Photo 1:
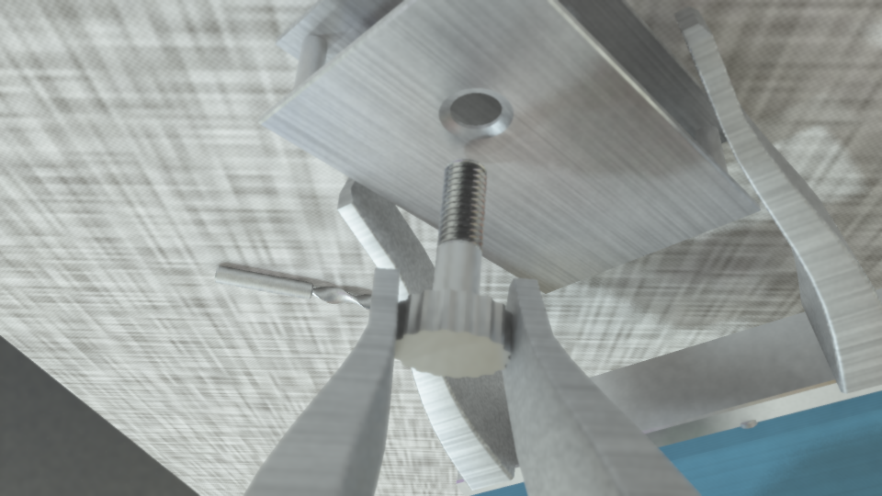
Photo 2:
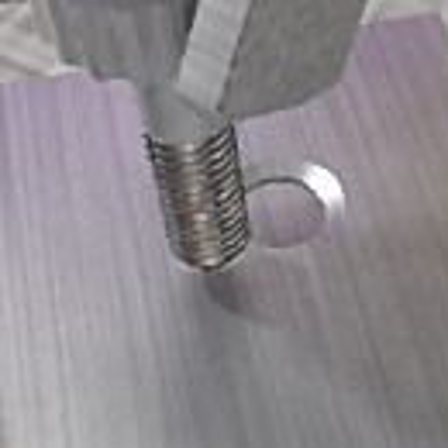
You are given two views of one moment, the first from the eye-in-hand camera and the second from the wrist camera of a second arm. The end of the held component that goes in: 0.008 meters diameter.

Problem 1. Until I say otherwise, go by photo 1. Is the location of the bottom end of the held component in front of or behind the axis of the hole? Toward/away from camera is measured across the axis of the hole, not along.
behind
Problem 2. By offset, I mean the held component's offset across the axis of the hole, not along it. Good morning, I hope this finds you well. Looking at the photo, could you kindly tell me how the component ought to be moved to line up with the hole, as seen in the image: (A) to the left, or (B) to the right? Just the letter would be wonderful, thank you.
B
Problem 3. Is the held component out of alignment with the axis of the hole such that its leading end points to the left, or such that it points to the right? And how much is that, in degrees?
3° right
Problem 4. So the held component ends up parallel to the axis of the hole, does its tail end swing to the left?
no
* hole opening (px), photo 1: [476, 115]
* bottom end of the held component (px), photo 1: [466, 170]
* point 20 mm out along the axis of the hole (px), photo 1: [475, 208]
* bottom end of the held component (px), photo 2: [210, 241]
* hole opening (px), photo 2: [280, 206]
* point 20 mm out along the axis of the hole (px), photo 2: [275, 62]
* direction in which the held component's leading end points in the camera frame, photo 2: [0.08, 0.63, 0.77]
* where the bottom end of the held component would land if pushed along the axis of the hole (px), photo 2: [213, 270]
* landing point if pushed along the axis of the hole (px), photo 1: [466, 151]
